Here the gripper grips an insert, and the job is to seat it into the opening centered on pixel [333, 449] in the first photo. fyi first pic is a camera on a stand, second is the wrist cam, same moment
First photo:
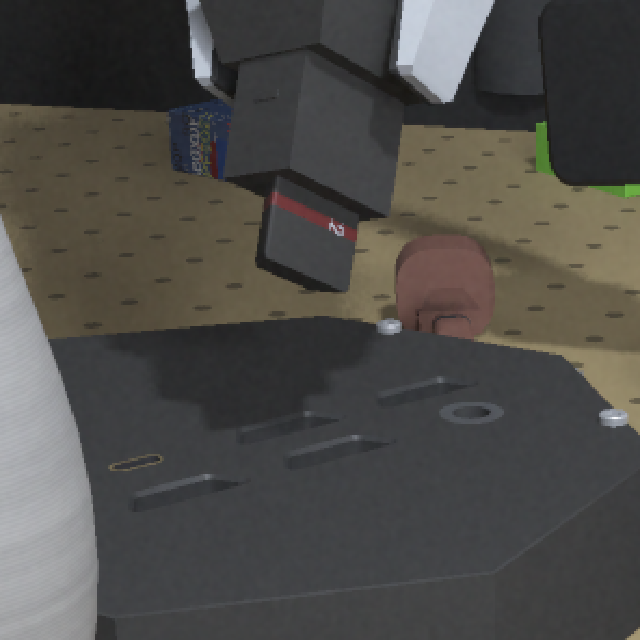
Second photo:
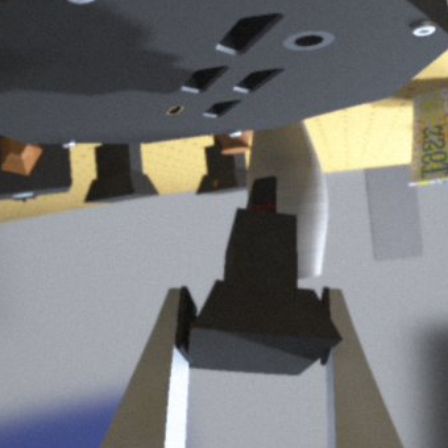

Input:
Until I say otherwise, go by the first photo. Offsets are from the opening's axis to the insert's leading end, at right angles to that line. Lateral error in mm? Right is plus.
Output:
-5 mm
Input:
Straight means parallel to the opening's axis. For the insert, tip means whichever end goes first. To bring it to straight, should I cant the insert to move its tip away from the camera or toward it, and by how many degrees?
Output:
Tip away from the camera, 32°
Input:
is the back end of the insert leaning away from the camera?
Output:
yes
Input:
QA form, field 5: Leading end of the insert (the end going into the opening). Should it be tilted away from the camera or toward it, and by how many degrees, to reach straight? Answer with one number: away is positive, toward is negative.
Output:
32°
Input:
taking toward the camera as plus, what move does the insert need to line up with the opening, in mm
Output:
-4 mm
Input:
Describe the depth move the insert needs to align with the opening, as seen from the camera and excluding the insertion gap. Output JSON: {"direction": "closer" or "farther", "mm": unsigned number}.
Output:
{"direction": "farther", "mm": 4}
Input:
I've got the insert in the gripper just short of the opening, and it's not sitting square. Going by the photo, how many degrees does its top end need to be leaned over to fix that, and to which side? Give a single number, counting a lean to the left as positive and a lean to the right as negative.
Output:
11°
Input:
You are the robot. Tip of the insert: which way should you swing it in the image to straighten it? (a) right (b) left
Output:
a
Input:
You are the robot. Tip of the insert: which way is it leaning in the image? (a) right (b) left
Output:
b
